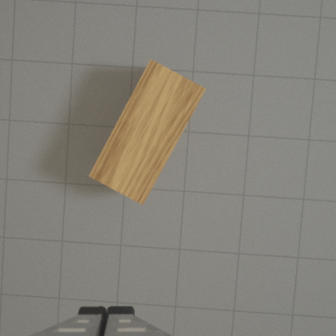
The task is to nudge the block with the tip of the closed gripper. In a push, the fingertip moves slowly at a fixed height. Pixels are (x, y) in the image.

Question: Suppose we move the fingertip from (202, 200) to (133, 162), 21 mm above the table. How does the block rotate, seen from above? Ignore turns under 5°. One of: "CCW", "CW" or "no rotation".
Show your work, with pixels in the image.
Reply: In the image, it goes mostly left.
The center of mass is at (145, 131).
The push's line passes below the center of mass.
Pushing left, below the center of mass, turns it clockwise.
Answer: CW
